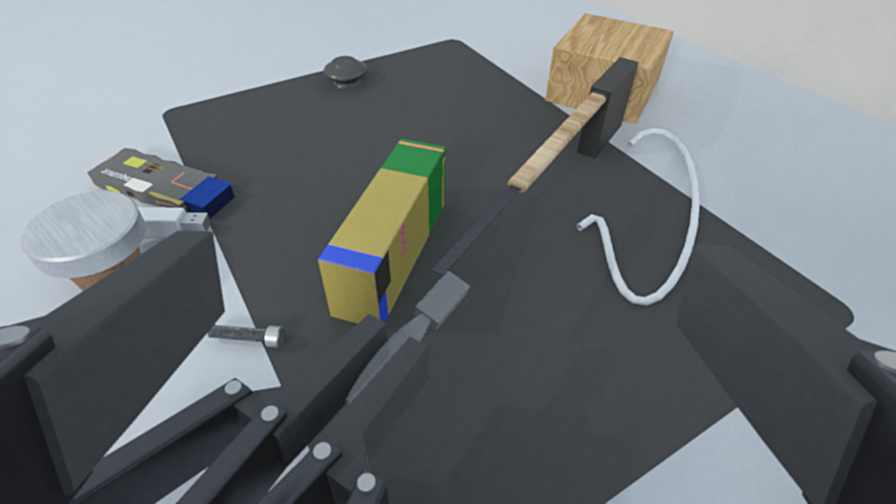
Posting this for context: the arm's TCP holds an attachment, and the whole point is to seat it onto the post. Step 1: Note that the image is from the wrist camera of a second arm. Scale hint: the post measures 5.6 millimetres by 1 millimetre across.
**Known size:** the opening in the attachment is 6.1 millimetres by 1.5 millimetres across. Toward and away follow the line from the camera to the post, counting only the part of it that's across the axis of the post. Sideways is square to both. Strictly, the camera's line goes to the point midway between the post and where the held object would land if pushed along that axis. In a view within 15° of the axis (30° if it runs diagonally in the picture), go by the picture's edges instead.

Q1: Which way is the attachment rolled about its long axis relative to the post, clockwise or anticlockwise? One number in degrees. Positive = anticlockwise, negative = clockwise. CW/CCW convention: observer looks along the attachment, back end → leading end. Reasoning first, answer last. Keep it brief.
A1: Across its leading end, its midline runs from x=446, y=274 to x=468, y=289
Matched to the post, that would run from x=446, y=276 to x=469, y=287
So it's rolled about 15° clockwise
Answer: -15
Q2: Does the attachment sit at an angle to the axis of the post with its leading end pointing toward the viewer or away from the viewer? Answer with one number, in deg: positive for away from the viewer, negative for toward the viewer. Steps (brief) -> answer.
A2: If it were straight, the attachment would be seen about 55° from end-on
It's seen about 56° from end-on
Its back end leans 56 - 55 = 1° away from the viewer, so its leading end points toward the viewer
Answer: -1
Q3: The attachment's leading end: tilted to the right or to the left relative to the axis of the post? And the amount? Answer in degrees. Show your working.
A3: Leading end at x=457, y=282
20 mm back along its center line: x=427, y=316
If it were straight, that would be at x=427, y=316
The difference has a component of 0.1 px to the left
At about 2.78 px/mm, that's 0.1 / 2.78 = 0.0 mm
Its back end leans asin(0.0 / 20) = 0° that way
Answer: 0°
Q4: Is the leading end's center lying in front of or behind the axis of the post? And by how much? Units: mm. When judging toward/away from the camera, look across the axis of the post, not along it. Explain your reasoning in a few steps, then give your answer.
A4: Leading end at x=457, y=282, post at x=437, y=272
Gap along the axis ≈ 0.2 mm
Pushed straight on, it lands at x=458, y=281
Its miss has a component of 7.3 px toward the viewer
Scale that way ≈ 1.47 px/mm
Offset = 7.3 / 1.47 = 5.0 mm
Answer: in front, 5.0 mm
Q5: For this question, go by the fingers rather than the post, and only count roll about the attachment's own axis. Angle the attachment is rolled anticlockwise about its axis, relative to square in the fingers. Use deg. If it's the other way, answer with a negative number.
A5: -15
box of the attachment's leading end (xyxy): [445, 270, 470, 293]
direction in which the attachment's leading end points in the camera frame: [0.56, -0.59, 0.58]
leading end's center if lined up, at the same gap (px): x=436, y=273
